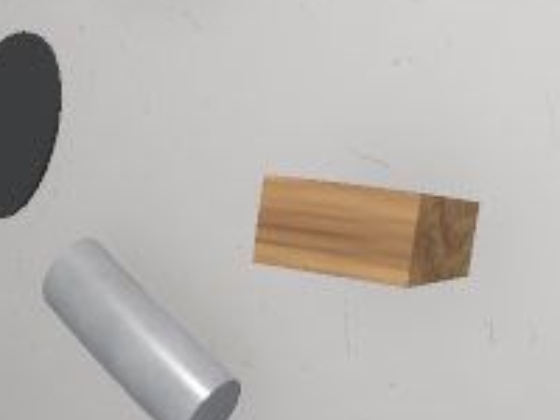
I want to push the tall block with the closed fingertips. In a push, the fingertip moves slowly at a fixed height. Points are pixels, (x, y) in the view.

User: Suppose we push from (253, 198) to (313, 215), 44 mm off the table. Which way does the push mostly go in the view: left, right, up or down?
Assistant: right

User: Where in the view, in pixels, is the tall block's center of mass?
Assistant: (372, 228)

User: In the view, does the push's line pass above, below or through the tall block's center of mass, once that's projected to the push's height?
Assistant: Through it

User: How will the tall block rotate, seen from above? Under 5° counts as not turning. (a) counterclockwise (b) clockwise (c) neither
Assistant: c
